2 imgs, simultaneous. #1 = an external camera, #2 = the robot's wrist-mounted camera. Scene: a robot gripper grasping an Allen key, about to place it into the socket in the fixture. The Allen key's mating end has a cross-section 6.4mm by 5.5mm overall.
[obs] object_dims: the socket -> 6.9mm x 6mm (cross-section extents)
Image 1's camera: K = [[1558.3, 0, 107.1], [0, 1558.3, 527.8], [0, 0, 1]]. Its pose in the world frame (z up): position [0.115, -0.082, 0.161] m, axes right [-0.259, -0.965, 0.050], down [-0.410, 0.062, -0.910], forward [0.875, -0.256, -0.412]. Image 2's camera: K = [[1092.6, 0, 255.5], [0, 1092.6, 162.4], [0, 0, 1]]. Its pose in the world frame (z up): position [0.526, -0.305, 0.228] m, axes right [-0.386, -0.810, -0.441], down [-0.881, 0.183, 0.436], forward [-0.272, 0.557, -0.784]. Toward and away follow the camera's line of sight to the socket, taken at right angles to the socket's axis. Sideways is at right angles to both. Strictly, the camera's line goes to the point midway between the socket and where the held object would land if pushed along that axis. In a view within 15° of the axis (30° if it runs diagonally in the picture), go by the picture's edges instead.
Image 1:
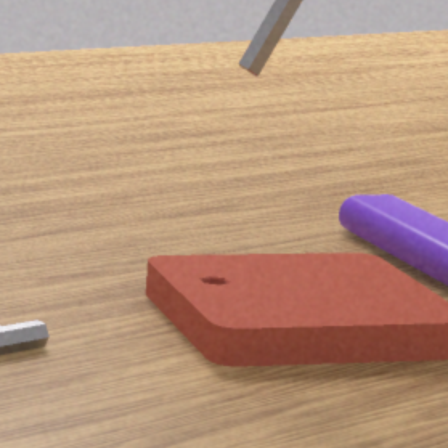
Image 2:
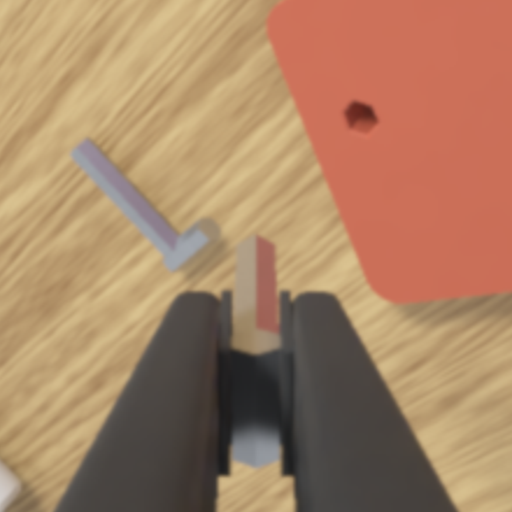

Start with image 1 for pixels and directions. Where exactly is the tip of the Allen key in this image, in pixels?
[247, 71]
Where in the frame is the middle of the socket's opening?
[214, 280]
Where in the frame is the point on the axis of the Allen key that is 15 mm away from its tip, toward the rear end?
[281, 13]
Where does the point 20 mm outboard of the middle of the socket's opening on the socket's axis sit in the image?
[221, 200]
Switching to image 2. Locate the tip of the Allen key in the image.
[256, 253]
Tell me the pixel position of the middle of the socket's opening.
[360, 118]
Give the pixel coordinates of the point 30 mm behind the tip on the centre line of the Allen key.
[256, 352]
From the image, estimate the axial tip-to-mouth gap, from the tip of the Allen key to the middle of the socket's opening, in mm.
51 mm
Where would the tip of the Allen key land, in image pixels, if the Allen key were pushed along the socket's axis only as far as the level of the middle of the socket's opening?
[379, 113]
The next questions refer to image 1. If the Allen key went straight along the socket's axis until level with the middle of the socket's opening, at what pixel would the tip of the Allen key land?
[229, 280]
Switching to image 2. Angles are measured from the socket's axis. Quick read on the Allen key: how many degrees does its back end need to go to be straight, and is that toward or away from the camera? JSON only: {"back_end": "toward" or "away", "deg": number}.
{"back_end": "away", "deg": 24}
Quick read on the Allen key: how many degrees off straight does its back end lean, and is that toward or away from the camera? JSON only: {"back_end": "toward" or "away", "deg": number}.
{"back_end": "toward", "deg": 24}
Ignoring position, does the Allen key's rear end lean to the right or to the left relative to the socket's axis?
Right
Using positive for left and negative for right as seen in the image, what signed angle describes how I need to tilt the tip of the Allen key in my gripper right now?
-15°
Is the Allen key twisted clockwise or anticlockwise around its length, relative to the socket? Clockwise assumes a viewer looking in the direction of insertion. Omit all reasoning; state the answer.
Clockwise
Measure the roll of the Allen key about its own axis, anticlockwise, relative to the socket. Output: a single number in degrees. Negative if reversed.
-22
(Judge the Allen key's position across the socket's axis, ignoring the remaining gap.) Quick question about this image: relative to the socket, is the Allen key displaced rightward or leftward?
It's displaced rightward.
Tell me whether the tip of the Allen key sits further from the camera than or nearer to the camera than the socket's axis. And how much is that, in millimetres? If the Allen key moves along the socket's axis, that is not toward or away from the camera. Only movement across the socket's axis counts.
Nearer, 4 mm
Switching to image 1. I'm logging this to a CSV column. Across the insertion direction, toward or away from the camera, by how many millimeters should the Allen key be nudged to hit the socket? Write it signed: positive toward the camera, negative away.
2
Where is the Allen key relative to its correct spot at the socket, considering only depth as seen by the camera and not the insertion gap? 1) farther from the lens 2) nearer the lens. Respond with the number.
1
